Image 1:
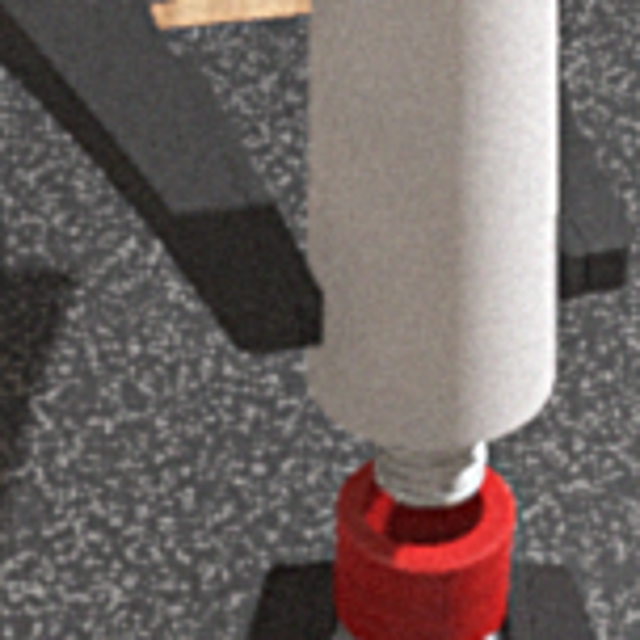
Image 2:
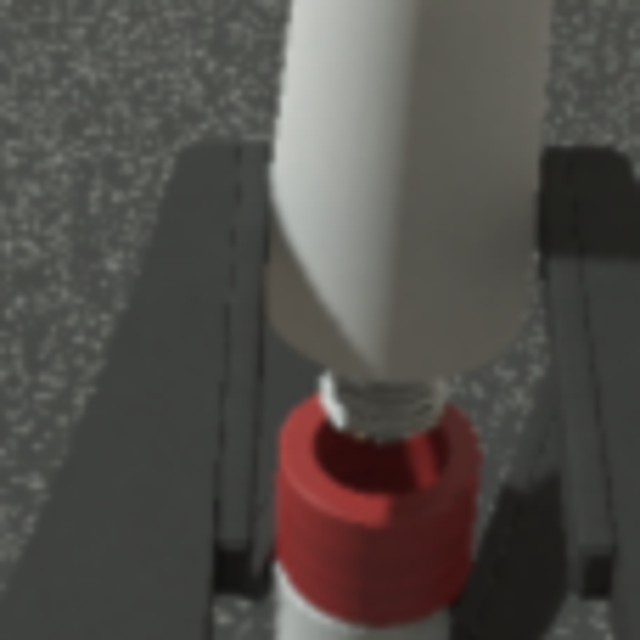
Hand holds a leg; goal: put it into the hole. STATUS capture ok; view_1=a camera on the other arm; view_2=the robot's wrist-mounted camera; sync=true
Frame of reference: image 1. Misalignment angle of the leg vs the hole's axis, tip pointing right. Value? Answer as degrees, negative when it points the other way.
+2
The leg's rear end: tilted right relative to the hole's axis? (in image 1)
No
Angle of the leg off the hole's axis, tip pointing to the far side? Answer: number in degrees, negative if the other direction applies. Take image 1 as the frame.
+1
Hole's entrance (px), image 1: x=424, y=504
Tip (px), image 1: x=428, y=471
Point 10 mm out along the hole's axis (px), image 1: x=428, y=420
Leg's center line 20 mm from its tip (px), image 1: x=430, y=288
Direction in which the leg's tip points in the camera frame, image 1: [0.02, 0.69, 0.73]
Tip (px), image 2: x=383, y=400
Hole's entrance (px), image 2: x=381, y=446
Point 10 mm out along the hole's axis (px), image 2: x=386, y=356
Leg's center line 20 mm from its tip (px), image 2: x=402, y=206
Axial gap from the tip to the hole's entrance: 4.6 mm
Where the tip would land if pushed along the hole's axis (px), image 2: x=380, y=441
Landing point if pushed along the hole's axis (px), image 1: x=427, y=509
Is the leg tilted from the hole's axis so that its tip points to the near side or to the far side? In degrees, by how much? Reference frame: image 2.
0°
